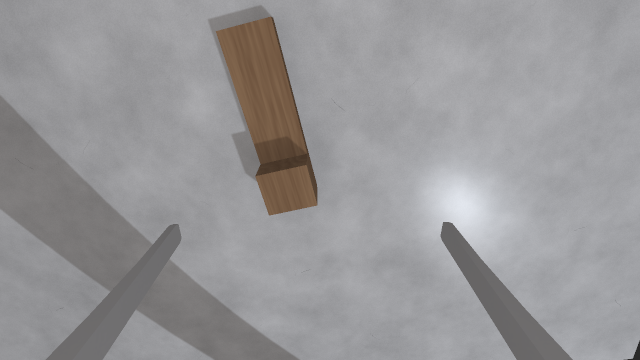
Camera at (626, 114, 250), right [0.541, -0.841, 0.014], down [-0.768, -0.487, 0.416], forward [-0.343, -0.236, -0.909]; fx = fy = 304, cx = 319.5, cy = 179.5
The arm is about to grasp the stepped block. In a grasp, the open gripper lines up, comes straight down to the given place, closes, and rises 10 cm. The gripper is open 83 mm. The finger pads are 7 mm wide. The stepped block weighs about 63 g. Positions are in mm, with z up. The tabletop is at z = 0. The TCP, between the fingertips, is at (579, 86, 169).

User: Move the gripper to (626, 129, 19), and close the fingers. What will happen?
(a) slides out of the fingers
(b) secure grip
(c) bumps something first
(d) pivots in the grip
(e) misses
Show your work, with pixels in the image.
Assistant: Open fingertips: (235, 27) and (357, 27)
Their height above the table: 19 mm
Way in: clear.
Between the pads: nothing. They close 6 mm short of it.
Answer: e
